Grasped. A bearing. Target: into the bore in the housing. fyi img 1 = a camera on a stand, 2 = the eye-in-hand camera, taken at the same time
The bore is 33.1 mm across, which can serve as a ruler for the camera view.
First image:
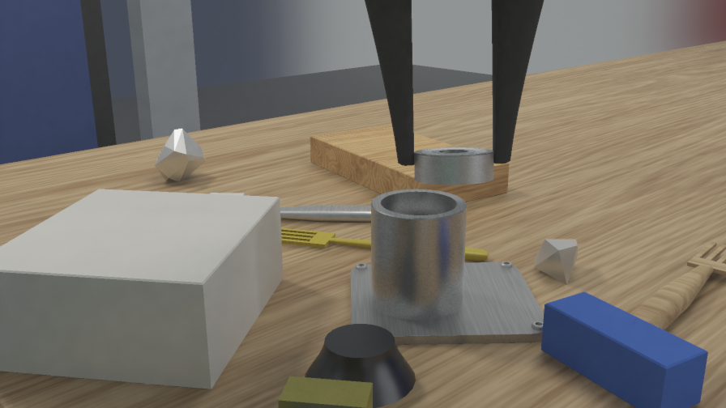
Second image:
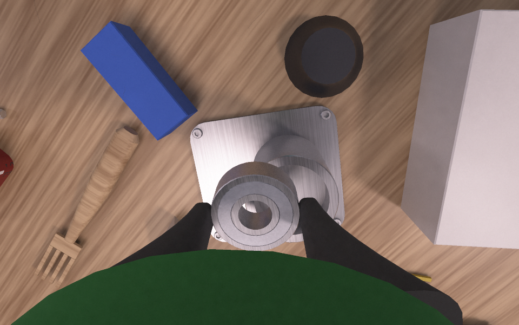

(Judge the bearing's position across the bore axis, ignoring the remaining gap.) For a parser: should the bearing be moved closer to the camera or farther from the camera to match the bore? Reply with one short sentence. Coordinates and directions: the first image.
It should be moved farther from the camera.
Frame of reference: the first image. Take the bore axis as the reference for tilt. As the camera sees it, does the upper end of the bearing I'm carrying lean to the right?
No
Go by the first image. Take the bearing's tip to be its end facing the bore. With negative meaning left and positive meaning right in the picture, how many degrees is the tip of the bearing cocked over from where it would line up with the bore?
2°
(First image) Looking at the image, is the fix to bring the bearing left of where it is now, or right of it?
The fix is to bring it left.
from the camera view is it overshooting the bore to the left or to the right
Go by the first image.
to the right
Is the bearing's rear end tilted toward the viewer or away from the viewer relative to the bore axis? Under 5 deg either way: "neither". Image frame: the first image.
Away
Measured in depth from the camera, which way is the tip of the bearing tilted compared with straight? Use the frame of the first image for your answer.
Toward the camera
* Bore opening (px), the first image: [418, 202]
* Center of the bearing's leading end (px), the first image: [453, 178]
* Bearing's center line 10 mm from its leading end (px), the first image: [453, 155]
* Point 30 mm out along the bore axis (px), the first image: [420, 135]
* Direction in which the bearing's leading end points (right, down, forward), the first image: [0.03, 0.98, 0.18]
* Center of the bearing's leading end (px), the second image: [256, 199]
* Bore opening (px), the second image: [291, 200]
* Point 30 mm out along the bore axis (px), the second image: [295, 234]
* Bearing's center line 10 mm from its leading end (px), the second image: [255, 213]
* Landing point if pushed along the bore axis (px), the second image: [258, 187]
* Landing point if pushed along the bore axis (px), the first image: [452, 208]
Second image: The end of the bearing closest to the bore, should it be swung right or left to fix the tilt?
It should be swung right.
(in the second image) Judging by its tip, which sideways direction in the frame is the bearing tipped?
Left
